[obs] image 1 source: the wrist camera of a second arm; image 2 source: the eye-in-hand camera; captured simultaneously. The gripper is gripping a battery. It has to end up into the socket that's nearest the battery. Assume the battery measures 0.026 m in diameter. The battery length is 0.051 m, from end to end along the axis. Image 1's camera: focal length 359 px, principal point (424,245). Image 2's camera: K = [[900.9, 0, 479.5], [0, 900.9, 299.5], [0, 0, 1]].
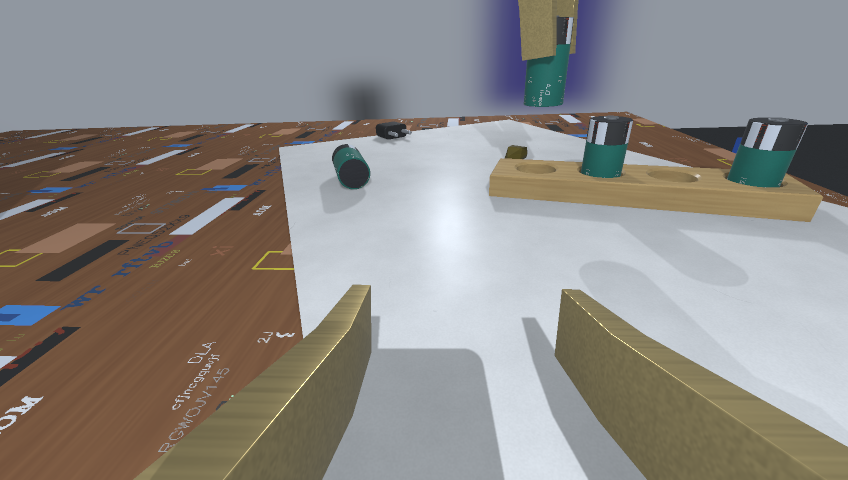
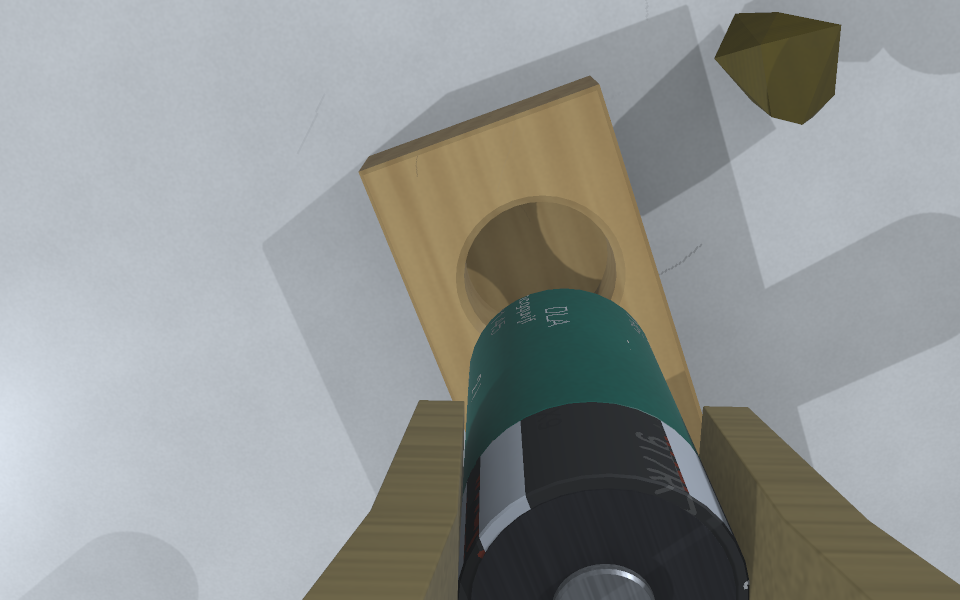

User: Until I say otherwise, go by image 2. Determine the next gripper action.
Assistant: It's lined up and straight, so slide it straight in.
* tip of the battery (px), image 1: (543,104)
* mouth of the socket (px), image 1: (536,167)
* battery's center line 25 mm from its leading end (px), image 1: (547,63)
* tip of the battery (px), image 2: (561,375)
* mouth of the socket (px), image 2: (540,278)
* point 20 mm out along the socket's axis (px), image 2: (547,316)
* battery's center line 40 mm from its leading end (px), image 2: (591,539)
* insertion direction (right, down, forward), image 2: [0.01, -0.33, 0.94]
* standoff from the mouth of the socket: 44.0 mm
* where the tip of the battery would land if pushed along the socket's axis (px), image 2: (542,277)
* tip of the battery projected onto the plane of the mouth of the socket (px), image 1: (536,167)
